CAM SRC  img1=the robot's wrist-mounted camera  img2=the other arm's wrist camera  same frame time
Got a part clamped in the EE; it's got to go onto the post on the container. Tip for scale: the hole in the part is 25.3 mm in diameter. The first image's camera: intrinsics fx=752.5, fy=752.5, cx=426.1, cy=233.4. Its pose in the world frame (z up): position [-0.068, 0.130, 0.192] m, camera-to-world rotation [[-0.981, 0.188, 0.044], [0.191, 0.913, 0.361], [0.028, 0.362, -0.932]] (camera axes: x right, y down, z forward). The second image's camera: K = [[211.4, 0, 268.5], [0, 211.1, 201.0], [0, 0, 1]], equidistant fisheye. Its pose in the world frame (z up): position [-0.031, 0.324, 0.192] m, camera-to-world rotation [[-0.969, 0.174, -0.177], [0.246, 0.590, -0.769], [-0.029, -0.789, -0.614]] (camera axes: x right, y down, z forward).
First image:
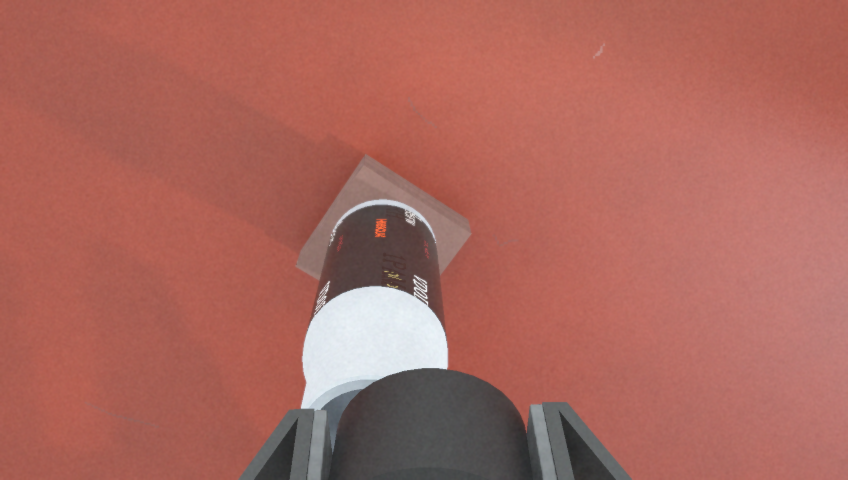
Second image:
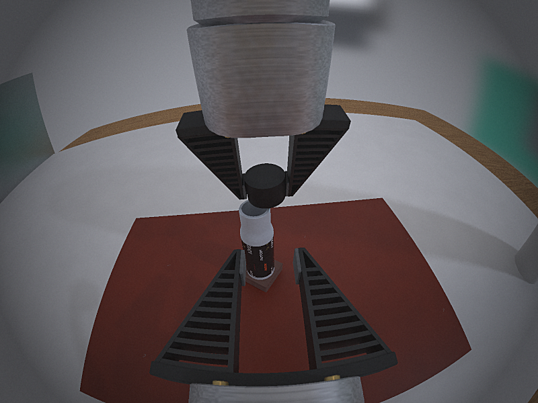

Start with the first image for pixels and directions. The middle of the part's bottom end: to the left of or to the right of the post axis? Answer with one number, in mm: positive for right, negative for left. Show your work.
Leading end at (431, 442), post at (370, 440)
Gap along the axis ≈ 7.5 mm
Pushed straight on, it lands at (429, 412)
Its miss has a component of 59.5 px right
Scale that way ≈ 6.25 px/mm
Offset = 59.5 / 6.25 = 9.5 mm
Answer: 9.5

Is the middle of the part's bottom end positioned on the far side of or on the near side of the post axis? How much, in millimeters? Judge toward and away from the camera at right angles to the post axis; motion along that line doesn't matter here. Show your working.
The first image: leading end at (431, 442), post at (370, 440)
The second image: leading end at (266, 195), post at (254, 207)
Let g be the gap along the axis, d the offset away from the first image's camera, and s the offset to the right in the first image
s ≈ 9.5 mm
In the first image it looks -0.2 mm out along the axis: 0.6 g + 0.8 d - 0.05 s = -0.2
In the second image it looks 8.7 mm out along the axis: 0.77 g - 0.63 d - 0.05 s = 8.7
Solving: g = 7.6 mm, d = -5.3 mm
Answer: 5.3 mm to the near side

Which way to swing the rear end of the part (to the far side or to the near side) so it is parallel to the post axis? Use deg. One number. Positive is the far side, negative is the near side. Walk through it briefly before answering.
If it were straight, the part would be seen about 37° from end-on
It's seen about 44° from end-on
Its rear end leans 44 - 37 = 7° to the far side, so its leading end points to the near side
Answer: -7

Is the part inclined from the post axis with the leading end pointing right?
yes
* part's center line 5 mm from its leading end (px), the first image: (431, 467)
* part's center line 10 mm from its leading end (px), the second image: (265, 184)
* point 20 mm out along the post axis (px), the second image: (252, 185)
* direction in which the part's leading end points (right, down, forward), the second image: [0.07, 0.70, 0.71]
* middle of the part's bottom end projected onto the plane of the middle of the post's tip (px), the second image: (266, 202)

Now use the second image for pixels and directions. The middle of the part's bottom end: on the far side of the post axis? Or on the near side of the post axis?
far side

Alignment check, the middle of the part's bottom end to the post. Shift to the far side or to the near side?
near side

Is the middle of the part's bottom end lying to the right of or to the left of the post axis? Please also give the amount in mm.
9.7 mm right

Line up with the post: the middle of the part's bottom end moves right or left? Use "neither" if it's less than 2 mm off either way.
left
